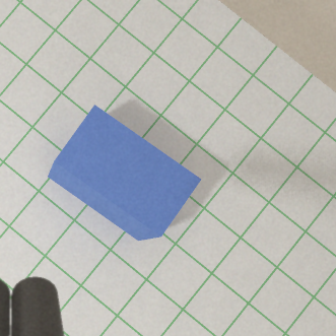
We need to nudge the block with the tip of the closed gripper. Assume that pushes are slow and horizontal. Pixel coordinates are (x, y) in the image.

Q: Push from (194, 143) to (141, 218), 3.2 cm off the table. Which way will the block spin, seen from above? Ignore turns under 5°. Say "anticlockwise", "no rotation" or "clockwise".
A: clockwise
